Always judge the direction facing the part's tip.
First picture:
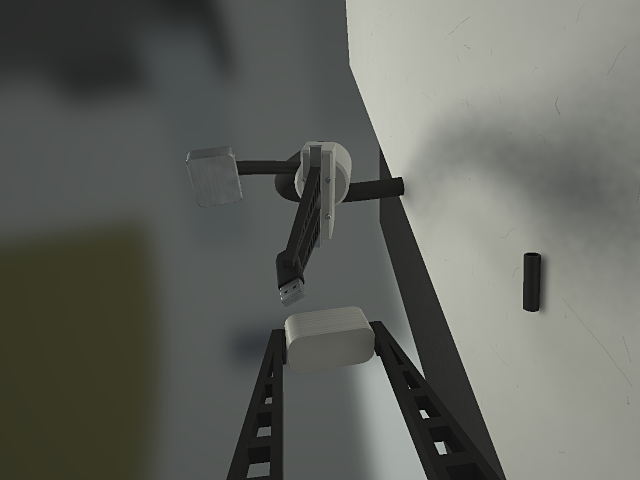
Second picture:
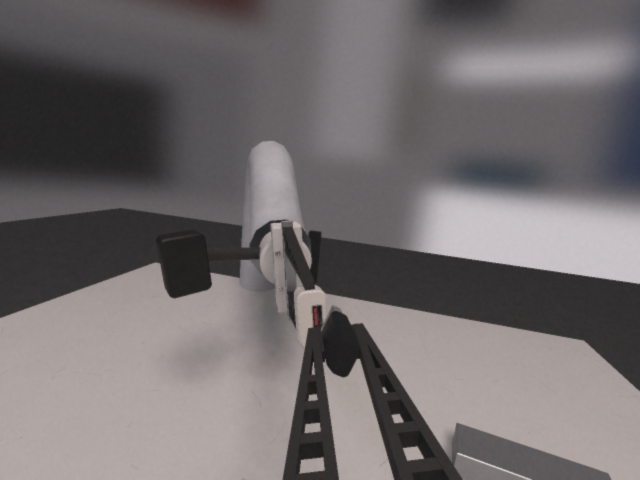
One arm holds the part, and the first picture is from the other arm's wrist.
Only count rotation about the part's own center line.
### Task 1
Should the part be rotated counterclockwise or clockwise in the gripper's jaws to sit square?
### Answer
Clockwise

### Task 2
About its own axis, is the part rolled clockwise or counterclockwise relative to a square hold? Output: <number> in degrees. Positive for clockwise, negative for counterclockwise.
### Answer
-30
